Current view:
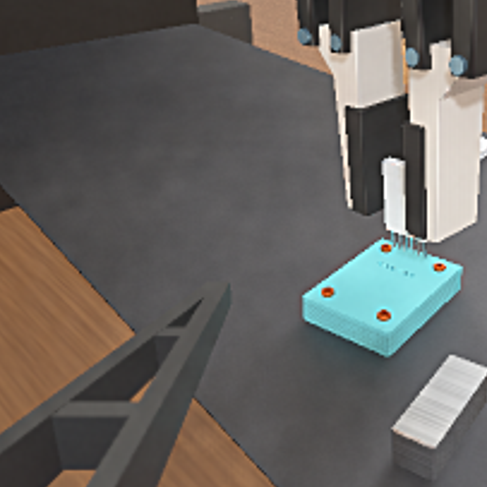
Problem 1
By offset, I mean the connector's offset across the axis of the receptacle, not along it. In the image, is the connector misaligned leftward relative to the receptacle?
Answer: No
